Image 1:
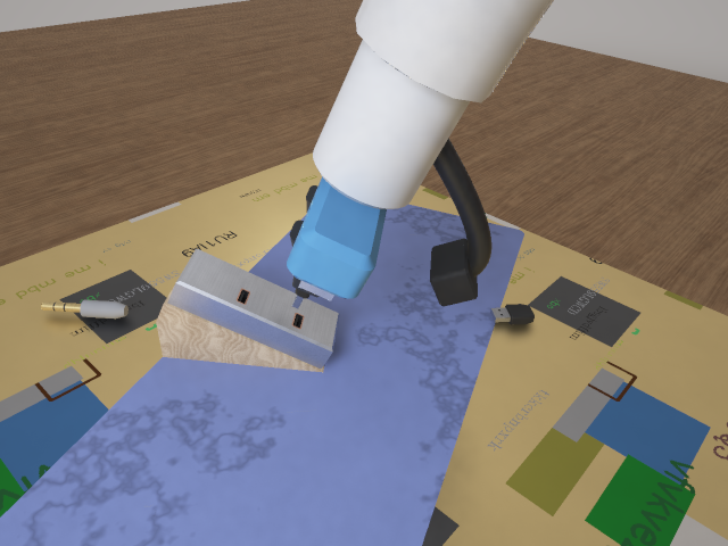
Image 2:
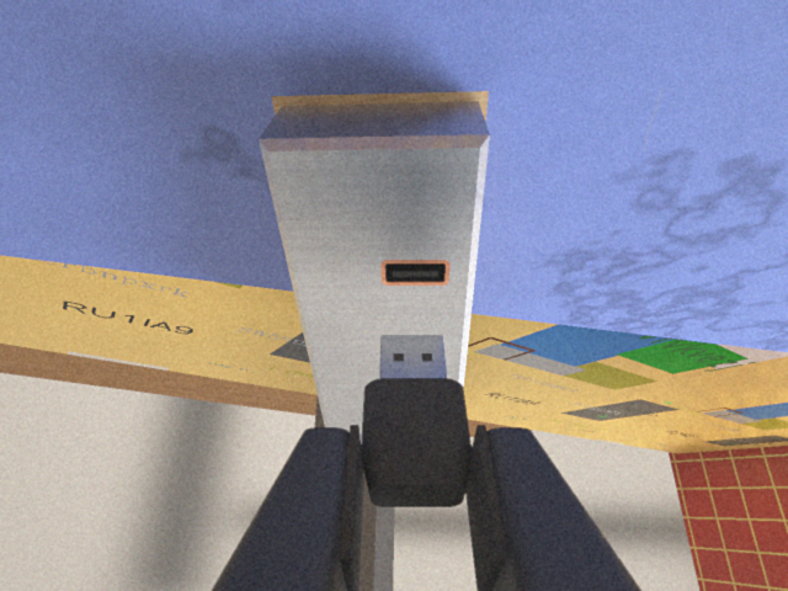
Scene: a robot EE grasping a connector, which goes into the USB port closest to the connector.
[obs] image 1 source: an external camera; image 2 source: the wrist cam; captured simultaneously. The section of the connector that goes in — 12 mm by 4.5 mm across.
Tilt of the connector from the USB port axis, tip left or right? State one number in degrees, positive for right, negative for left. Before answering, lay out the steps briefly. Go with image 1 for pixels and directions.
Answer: Tip at [296, 302]
10 mm back along its center line: [302, 291]
If it were straight, that would be at [303, 291]
The difference has a component of 0.6 px left
At about 1.57 px/mm, that's 0.6 / 1.57 = 0.4 mm
Its back end leans asin(0.4 / 10) = 2° that way, so its tip points right
So: +2
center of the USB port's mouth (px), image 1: [298, 320]
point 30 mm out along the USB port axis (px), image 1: [317, 289]
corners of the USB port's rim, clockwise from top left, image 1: [296, 313], [303, 316], [299, 328], [292, 325]
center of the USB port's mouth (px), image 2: [415, 273]
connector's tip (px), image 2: [411, 341]
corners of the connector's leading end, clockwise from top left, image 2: [380, 334], [442, 334], [441, 349], [381, 349]
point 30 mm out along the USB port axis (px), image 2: [414, 388]
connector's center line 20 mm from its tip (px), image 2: [415, 434]
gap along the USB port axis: 13.3 mm
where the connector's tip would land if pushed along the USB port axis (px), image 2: [412, 297]
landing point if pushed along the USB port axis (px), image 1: [288, 315]
